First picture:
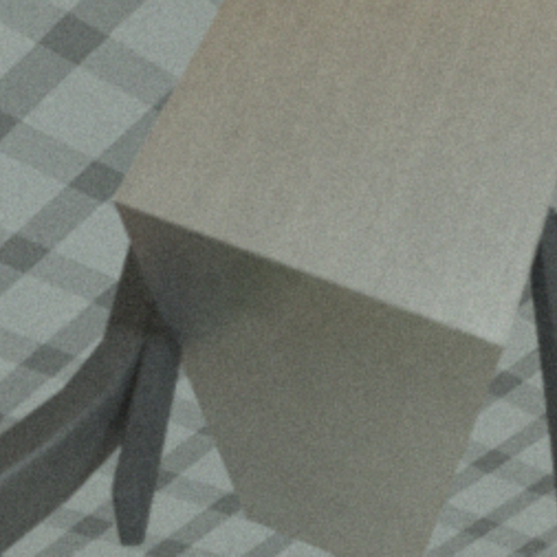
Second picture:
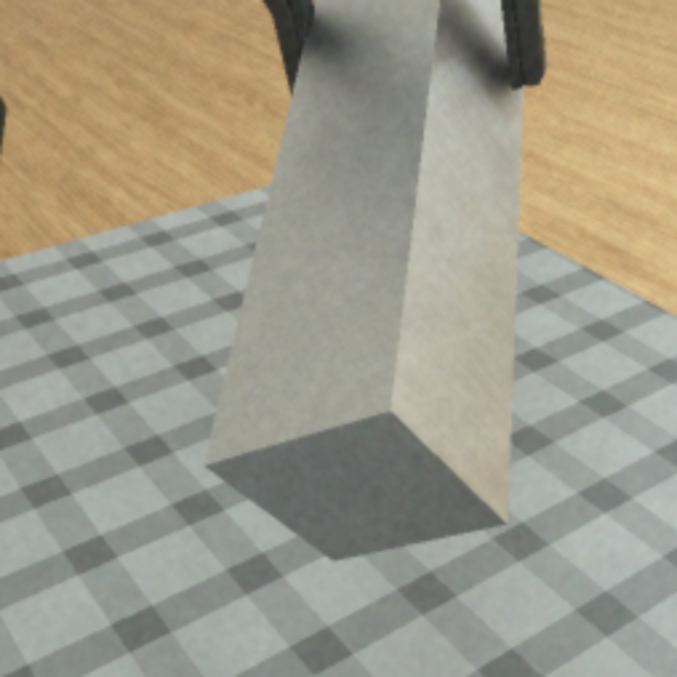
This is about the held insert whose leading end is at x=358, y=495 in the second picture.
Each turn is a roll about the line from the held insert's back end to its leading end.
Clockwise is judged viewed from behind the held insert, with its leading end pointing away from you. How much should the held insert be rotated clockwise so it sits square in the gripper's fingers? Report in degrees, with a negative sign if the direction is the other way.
-18.9
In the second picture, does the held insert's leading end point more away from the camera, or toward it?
Toward
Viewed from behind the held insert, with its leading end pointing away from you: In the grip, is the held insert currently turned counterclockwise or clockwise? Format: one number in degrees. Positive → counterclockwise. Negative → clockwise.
-18.9
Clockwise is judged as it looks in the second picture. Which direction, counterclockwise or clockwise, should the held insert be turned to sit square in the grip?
Clockwise
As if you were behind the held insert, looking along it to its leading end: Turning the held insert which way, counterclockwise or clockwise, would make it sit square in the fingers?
Counterclockwise
